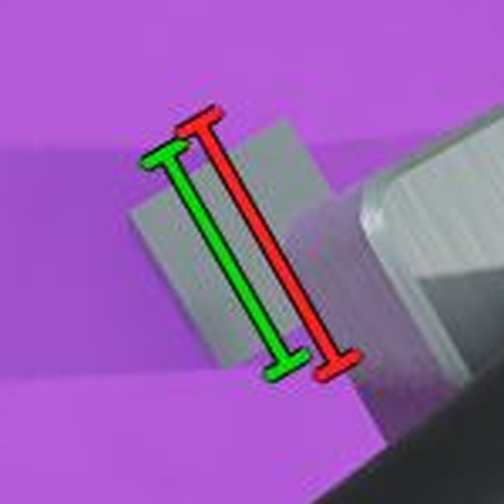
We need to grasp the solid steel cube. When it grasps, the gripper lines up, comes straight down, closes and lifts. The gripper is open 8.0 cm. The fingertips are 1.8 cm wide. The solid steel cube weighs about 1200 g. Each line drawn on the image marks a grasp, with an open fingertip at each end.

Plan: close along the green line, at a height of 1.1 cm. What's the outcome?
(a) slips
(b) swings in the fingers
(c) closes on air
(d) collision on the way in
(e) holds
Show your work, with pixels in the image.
Open fingertips: [164, 153] and [287, 365]
Way in: clear.
The fingers overlap it by 4.3 cm from their tips.
Width at the pads: 5.4 cm
Once gripped, the pads press on it head-on.
Weight: about 1200 g
Center of mass: [246, 251], 0.5 cm horizontally from the middle of where it's gripped
The pads can hold that.
Answer: e
